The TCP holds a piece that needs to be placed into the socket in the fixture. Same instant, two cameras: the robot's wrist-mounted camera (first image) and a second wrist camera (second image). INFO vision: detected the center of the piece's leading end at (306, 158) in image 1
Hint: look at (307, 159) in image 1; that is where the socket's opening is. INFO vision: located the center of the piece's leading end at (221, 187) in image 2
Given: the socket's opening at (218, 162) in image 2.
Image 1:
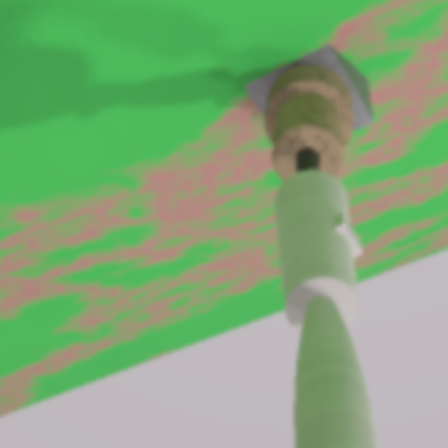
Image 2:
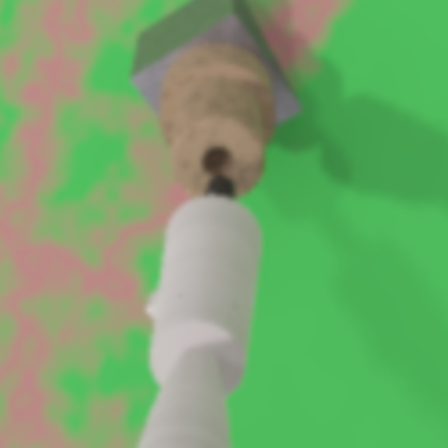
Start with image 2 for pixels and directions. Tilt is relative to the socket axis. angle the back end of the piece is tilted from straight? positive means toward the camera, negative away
+2°
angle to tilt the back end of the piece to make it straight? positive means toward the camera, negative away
-2°
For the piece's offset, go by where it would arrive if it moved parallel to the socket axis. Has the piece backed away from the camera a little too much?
Yes
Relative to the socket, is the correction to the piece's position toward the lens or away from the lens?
Toward the lens
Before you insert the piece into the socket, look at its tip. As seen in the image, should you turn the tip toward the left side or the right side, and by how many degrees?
The left side, 5 degrees
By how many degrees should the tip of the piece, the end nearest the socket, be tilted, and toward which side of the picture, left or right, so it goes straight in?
5° to the left
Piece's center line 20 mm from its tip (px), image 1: (315, 246)
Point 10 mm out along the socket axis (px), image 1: (305, 195)
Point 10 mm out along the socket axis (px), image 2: (219, 207)
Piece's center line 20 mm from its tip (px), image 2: (207, 290)
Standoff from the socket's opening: 2.8 mm
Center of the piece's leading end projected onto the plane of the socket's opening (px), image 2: (220, 175)
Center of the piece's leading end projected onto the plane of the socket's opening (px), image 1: (306, 148)
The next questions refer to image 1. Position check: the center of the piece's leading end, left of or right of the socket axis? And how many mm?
0.2 mm left
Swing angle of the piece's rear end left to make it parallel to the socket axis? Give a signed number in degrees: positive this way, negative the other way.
5
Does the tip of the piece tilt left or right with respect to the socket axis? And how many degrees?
5° left
